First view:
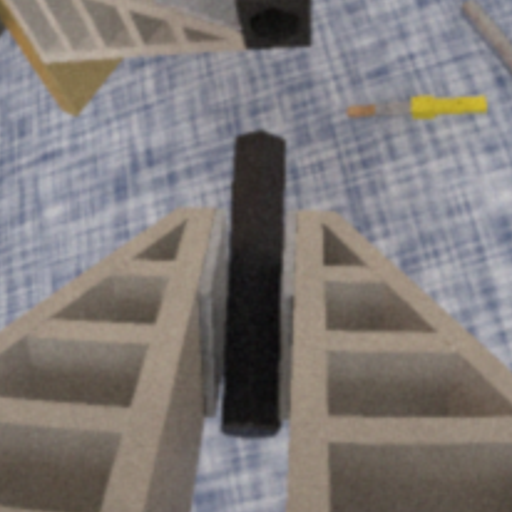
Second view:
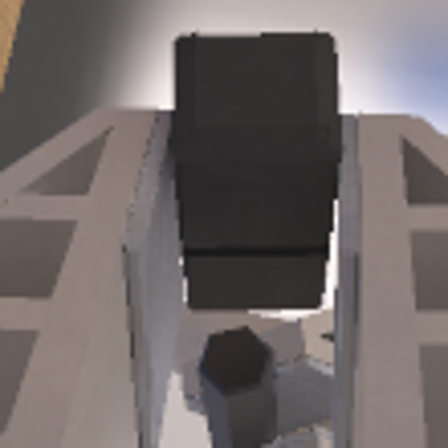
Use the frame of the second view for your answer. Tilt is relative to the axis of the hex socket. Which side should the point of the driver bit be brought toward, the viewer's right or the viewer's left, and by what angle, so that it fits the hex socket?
The viewer's right, 2°
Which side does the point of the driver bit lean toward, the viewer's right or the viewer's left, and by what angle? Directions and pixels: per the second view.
The viewer's left, 2°
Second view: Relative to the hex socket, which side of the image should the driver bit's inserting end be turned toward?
Right
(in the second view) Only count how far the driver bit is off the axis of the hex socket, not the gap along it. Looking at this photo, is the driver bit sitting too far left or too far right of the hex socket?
It's sitting too far left.
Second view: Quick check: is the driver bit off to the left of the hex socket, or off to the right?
It's off to the left.
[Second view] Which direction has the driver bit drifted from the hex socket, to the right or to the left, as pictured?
It has drifted to the left.
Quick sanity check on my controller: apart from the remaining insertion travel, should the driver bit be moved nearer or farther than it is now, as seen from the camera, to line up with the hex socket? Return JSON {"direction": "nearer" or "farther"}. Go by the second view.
{"direction": "farther"}
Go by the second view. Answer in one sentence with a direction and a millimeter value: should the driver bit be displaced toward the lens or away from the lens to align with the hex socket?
It should be displaced 2 mm away from the lens.
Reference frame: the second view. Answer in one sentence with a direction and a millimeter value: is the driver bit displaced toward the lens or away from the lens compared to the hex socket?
It is displaced 2 mm toward the lens.
